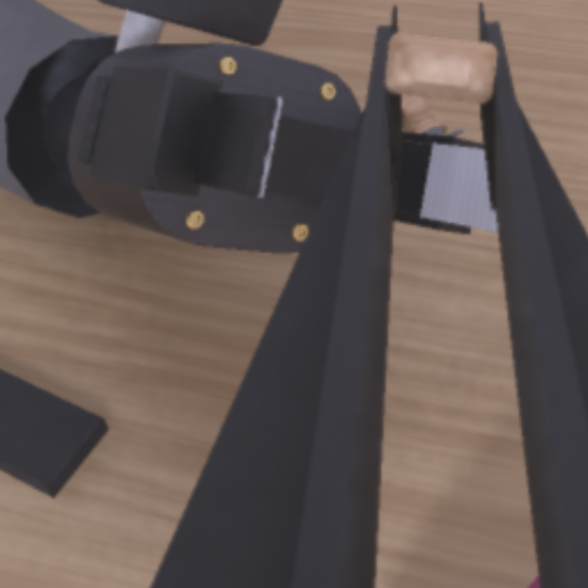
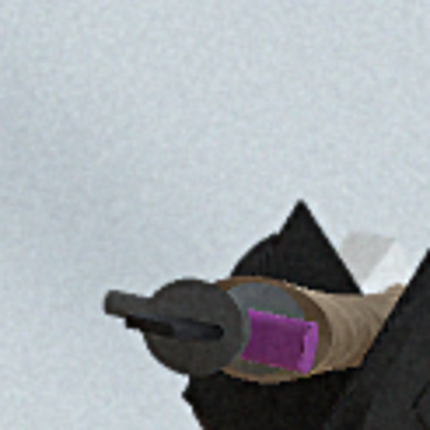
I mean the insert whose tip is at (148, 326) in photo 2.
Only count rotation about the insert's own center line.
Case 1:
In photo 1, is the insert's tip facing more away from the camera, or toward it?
away

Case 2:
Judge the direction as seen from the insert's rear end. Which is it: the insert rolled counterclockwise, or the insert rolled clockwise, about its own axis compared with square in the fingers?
clockwise
